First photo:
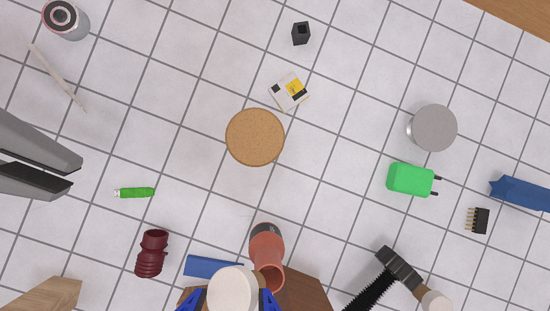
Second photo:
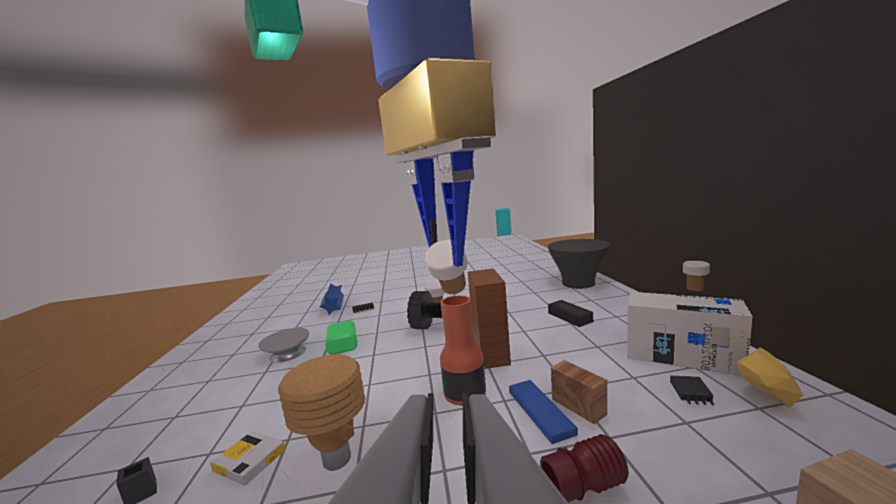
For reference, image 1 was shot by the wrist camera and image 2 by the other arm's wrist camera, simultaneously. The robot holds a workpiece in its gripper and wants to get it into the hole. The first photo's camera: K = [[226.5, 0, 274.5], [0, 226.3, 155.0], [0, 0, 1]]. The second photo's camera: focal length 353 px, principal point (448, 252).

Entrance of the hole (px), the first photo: (269, 278)
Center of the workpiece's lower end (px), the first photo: (253, 285)
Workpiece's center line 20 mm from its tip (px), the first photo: (240, 290)
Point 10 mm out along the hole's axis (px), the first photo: (270, 286)
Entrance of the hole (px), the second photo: (455, 300)
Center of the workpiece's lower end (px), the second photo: (453, 284)
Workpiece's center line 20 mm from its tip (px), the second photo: (448, 267)
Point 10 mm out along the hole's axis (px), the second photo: (454, 289)
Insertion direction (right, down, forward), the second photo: [0.10, 0.97, 0.22]
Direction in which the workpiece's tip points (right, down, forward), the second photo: [0.20, 0.69, 0.70]
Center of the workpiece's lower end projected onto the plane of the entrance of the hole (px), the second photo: (456, 306)
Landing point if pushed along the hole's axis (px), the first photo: (253, 271)
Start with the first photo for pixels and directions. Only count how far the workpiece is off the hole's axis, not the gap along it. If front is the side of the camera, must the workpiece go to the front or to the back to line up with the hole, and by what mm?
To the back, 7 mm.
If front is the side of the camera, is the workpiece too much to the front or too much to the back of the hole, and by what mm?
Too much to the front, 7 mm.
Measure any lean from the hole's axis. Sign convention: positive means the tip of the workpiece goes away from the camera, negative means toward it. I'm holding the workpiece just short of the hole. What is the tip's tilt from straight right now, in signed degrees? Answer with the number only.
24
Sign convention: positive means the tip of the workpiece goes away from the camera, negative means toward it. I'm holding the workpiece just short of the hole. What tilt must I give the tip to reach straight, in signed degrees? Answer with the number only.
-24
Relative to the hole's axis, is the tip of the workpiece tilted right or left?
Right
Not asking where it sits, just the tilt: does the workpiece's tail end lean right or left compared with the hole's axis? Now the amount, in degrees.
23° left
